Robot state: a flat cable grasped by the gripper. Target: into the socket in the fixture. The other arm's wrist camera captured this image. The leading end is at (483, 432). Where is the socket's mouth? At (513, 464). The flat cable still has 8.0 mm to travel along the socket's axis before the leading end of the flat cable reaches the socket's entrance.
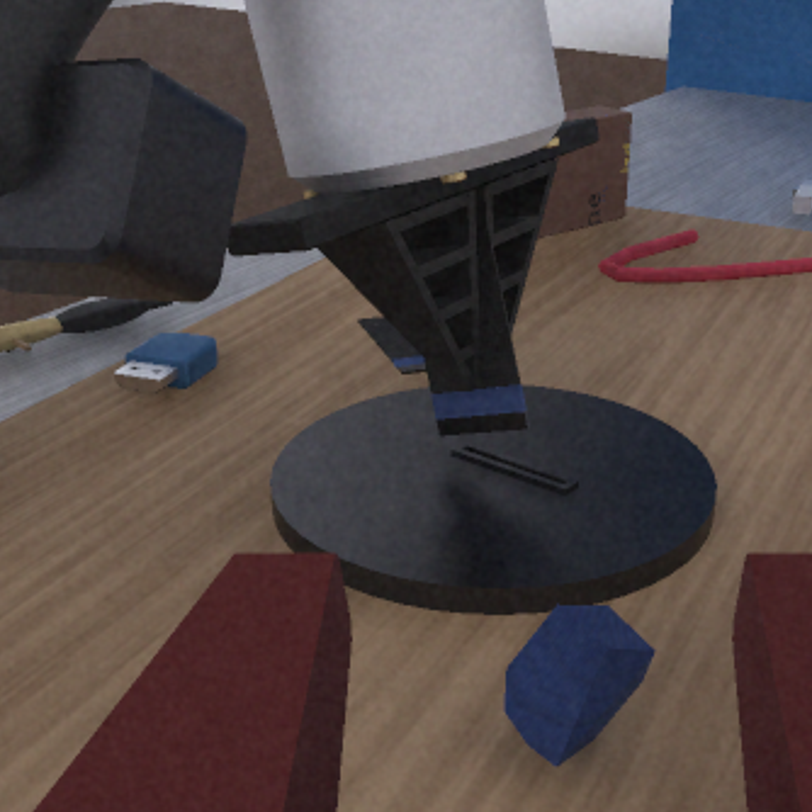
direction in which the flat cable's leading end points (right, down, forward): [0.19, 0.97, 0.15]
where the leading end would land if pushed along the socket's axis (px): (483, 463)

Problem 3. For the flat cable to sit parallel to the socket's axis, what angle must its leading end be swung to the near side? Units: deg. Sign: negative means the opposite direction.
-18
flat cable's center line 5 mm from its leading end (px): (479, 410)

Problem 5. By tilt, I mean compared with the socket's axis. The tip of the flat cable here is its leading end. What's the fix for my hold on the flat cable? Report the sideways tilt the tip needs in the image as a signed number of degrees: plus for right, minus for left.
-13°
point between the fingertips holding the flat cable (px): (479, 383)
